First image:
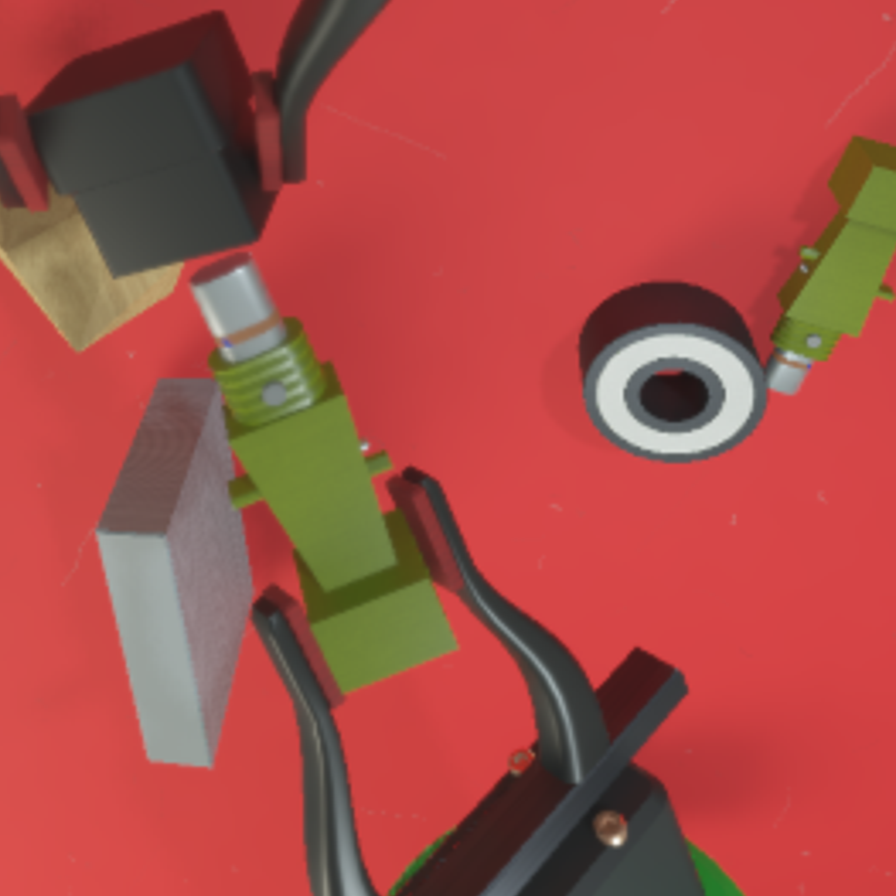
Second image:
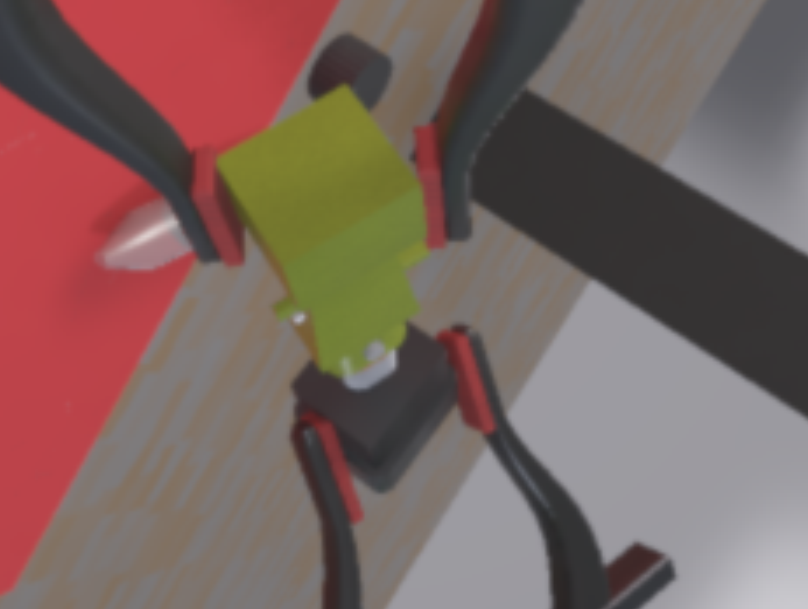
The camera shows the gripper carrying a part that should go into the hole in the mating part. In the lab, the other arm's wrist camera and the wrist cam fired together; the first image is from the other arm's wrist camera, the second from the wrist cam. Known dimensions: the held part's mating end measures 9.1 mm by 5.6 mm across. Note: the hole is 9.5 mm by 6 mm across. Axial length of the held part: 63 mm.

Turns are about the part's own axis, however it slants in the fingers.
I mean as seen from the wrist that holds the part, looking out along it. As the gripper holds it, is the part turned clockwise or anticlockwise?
Anticlockwise
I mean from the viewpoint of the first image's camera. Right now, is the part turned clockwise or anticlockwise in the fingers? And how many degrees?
Clockwise, 29 degrees
